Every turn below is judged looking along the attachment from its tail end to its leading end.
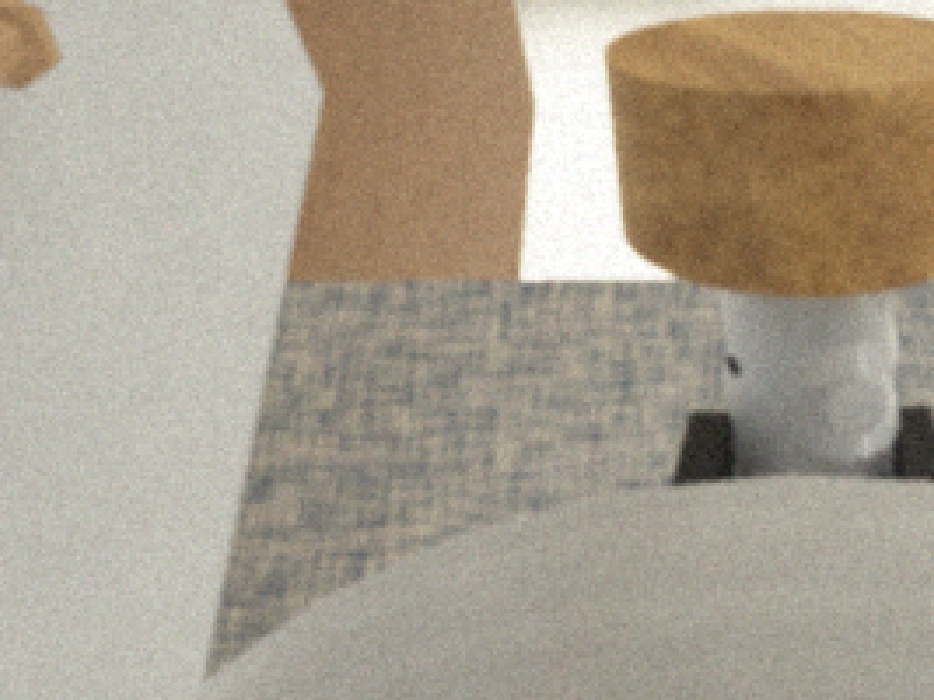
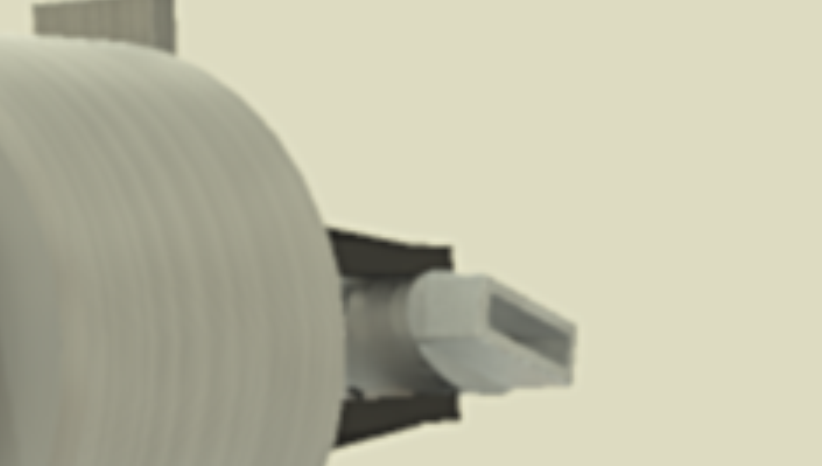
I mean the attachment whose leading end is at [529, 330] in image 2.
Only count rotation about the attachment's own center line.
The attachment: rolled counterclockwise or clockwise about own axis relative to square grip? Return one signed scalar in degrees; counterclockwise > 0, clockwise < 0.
16
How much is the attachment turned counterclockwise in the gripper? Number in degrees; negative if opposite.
16
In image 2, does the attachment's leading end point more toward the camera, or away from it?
Toward
